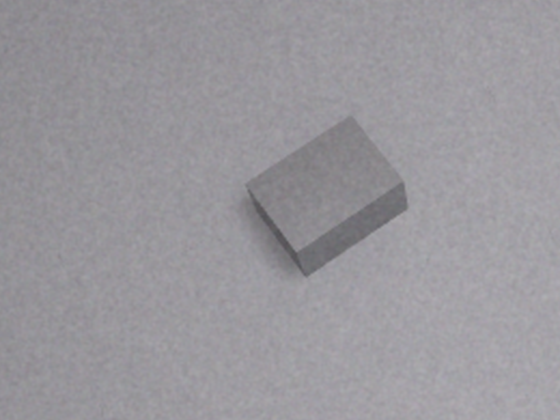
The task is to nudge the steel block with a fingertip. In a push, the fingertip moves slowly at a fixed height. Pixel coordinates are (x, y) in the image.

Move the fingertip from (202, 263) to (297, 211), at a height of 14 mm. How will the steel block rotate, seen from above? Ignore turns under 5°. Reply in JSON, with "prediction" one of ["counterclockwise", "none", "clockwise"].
{"prediction": "none"}

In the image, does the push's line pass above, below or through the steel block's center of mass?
Through it

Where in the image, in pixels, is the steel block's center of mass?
(328, 196)
